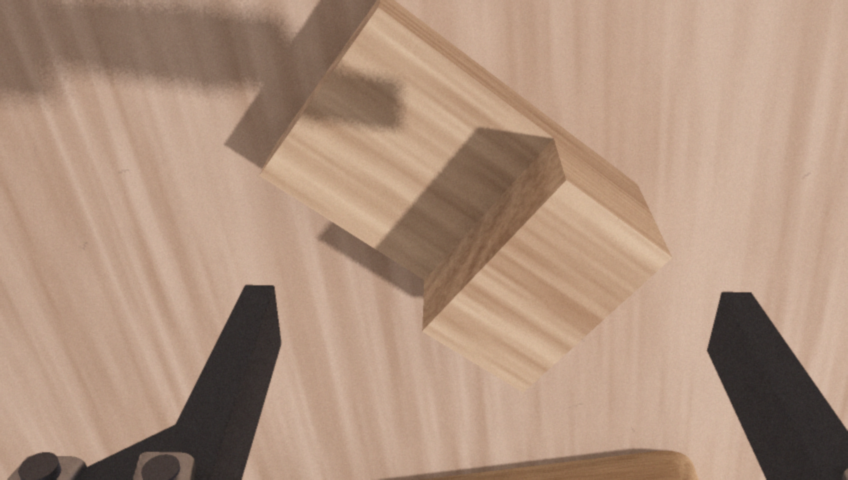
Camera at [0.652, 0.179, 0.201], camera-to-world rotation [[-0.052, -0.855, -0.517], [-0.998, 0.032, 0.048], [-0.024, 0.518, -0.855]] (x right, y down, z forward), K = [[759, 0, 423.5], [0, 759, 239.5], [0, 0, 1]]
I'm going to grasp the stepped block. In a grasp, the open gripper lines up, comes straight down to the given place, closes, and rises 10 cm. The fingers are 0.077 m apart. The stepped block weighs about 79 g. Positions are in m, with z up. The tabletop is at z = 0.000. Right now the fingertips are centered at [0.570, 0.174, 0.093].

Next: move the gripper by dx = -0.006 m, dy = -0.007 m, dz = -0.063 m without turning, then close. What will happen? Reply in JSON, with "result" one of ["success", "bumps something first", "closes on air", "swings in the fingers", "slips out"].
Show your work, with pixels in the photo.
Open fingertips: [355, 184] and [661, 187]
Their height above the table: 0.030 m
Way in: clear.
The fingers overlap it by 0.011 m from their tips.
They meet a corner or a slope.
That's too steep for friction to hold.
Answer: {"result": "slips out"}

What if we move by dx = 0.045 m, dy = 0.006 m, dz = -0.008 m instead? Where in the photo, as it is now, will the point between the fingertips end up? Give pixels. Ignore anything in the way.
[449, 56]

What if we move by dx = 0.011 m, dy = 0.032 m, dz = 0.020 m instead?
[285, 348]

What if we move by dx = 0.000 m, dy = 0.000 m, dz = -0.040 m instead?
[484, 208]

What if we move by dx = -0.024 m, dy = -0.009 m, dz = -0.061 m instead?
[518, 249]

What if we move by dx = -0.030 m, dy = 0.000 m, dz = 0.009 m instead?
[498, 477]

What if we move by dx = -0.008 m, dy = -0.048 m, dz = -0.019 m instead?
[730, 286]
